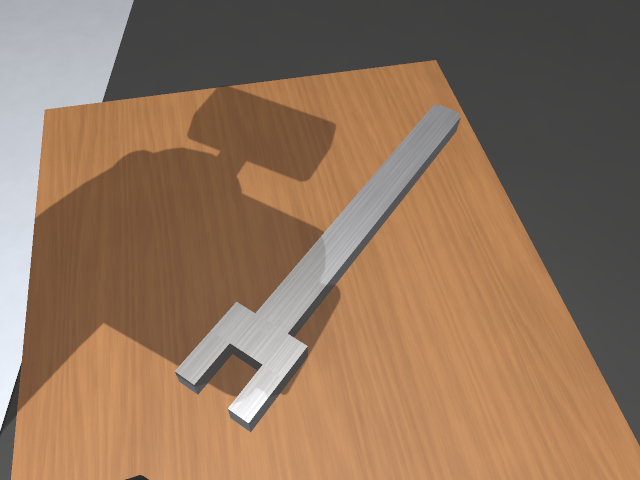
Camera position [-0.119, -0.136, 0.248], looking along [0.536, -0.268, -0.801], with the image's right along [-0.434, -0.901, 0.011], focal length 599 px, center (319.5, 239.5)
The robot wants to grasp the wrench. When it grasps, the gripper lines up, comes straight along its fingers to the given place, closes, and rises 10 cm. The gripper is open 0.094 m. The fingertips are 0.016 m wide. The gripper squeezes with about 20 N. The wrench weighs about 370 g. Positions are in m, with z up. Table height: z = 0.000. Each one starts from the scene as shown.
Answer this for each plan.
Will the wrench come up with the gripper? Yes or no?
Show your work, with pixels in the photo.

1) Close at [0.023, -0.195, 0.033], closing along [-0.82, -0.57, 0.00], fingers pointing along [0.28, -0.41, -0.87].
Open fingertips: [208, 212] and [392, 299]
Their height above the table: 0.033 m
Way in: clear.
Between the pads: nothing. They close 0.021 m short of it.
Answer: No

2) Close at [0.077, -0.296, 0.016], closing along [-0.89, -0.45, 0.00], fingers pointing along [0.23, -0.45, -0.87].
Open fingertips: [354, 102] and [499, 175]
Their height above the table: 0.016 m
Way in: clear.
Between the pads: nothing. They close 0.001 m short of it.
Answer: No
